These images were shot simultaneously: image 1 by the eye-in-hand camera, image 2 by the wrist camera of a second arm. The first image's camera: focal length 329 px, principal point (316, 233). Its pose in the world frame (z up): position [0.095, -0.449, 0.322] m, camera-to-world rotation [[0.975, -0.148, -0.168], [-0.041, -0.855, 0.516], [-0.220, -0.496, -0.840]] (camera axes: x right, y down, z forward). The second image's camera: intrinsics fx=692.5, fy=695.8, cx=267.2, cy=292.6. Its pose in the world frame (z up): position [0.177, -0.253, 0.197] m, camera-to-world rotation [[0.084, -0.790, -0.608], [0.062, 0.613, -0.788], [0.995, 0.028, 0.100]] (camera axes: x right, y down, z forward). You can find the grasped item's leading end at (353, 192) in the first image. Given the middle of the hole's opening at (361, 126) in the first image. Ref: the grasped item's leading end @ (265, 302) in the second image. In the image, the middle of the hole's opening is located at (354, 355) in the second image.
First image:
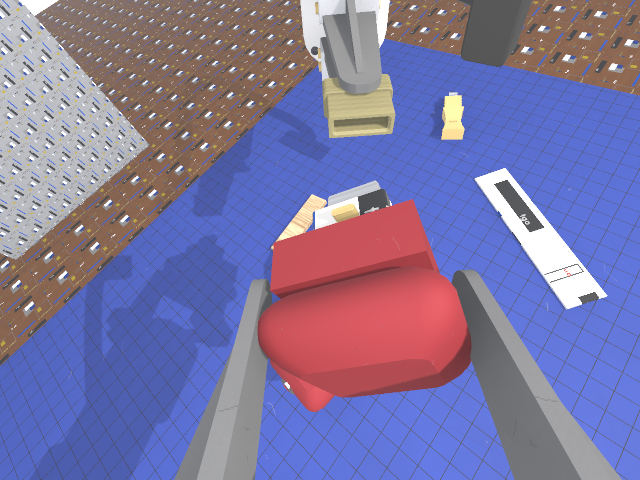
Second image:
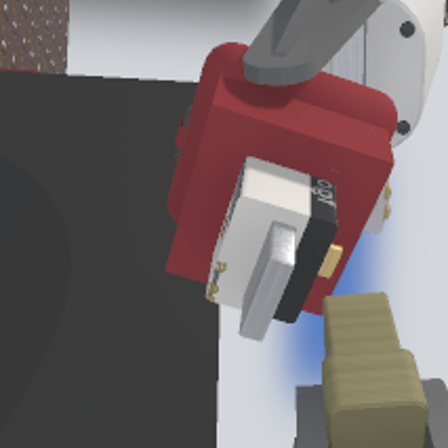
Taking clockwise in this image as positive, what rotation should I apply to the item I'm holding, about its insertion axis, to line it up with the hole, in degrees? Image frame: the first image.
+22°
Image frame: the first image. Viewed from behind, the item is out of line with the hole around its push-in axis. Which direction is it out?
Counterclockwise
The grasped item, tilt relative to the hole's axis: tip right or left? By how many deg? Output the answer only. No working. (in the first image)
0°
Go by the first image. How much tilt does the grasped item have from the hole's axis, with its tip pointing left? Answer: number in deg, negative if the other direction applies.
0
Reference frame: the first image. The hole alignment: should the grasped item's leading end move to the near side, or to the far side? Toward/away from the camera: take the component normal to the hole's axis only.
Near side
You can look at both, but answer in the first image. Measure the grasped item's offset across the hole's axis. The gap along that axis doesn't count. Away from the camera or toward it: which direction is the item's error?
Away from the camera.
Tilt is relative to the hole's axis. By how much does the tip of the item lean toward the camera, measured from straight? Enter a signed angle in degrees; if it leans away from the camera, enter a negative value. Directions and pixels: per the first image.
-4°
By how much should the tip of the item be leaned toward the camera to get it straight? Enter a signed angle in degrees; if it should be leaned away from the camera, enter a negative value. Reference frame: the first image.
4°
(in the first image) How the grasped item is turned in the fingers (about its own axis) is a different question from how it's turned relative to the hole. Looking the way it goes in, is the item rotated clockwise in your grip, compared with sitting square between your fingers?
No
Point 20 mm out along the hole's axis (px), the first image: (366, 160)
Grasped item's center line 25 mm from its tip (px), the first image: (359, 240)
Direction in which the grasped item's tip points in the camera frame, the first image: [-0.02, -0.79, 0.61]
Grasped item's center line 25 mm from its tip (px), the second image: (271, 236)
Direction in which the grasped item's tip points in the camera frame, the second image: [-0.05, 0.60, -0.79]
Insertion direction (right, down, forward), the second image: [0.02, 0.61, -0.79]
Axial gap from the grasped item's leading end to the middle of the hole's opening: 2.3 cm
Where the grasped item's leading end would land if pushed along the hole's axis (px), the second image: (268, 381)
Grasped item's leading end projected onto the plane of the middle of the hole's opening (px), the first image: (349, 154)
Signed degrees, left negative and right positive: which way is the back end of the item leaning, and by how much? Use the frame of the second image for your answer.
+4°
